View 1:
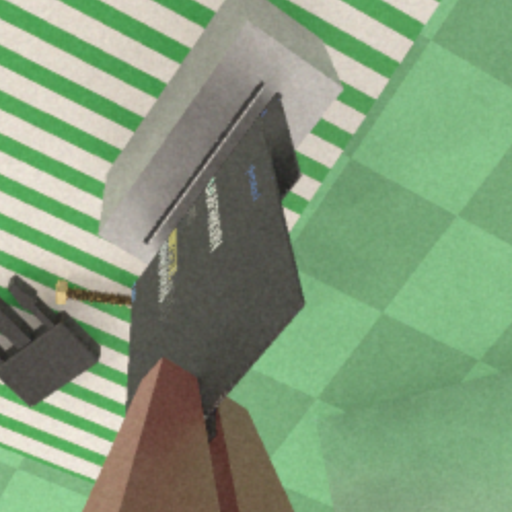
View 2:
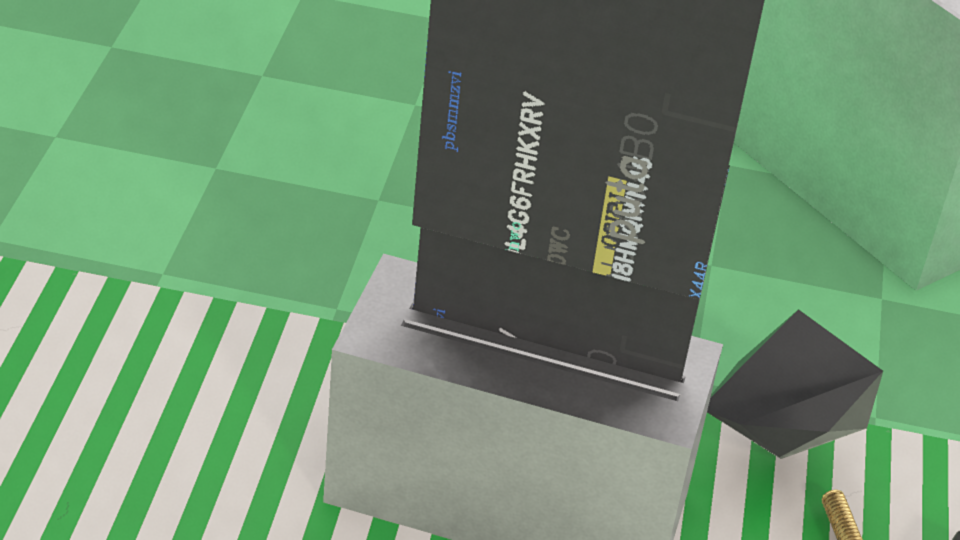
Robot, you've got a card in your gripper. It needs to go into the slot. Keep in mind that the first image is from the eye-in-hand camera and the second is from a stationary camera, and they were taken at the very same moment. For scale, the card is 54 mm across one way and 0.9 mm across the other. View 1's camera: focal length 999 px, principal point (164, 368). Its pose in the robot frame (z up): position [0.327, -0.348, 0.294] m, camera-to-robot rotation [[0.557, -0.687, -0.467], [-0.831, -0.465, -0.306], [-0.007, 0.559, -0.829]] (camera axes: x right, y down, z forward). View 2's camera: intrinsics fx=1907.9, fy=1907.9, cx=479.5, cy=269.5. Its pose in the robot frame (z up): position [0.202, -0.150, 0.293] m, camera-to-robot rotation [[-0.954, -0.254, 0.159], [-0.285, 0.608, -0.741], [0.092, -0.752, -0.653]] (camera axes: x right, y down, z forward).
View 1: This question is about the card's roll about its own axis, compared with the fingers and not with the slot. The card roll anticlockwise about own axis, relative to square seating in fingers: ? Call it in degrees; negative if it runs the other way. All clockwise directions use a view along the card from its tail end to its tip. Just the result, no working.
3
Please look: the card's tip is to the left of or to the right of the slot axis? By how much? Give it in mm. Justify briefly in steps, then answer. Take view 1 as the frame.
Tip at (193, 206), slot at (201, 166)
Gap along the axis ≈ 27.3 mm
Pushed straight in, it lands at (192, 162)
Its miss has a component of 9.2 px to the left
Scale that way ≈ 3.76 px/mm
Offset = 9.2 / 3.76 = 2.4 mm
Answer: Left, 2.4 mm
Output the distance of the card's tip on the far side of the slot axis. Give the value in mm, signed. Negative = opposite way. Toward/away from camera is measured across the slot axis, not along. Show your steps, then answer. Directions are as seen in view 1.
View 1: tip at (193, 206), slot at (201, 166)
View 2: tip at (554, 261), slot at (539, 359)
Let g be the gap along the axis, d the offset away from view 1's camera, and s the offset to the right in view 1
s ≈ -2.5 mm
In view 1 it looks 9.2 mm out along the axis: 0.38 g + 0.92 d + 0.01 s = 9.2
In view 2 it looks 18.0 mm out along the axis: 0.73 g + 0.33 d + 0.6 s = 18.0
Solving: g = 27.3 mm, d = -1.2 mm
Answer: -1.2
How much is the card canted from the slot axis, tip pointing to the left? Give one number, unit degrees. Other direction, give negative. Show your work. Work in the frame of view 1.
Tip at (193, 206)
50 mm back along its center line: (199, 310)
If it were straight, that would be at (198, 311)
The difference has a component of 1.7 px to the right
At about 4.96 px/mm, that's 1.7 / 4.96 = 0.3 mm
Its tail end leans asin(0.3 / 50) = 0° that way
Answer: 0
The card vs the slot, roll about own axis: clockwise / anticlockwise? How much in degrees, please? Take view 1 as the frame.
0°
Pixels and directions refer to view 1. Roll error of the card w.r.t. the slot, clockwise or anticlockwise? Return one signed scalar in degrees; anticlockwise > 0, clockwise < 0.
0
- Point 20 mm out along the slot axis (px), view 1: (203, 198)
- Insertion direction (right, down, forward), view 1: [0.01, -0.56, 0.83]
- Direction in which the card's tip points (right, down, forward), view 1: [0.00, -0.56, 0.83]
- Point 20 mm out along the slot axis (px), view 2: (551, 281)
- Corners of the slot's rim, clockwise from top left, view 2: (410, 322), (672, 393), (671, 398), (407, 326)
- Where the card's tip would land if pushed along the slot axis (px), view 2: (537, 369)
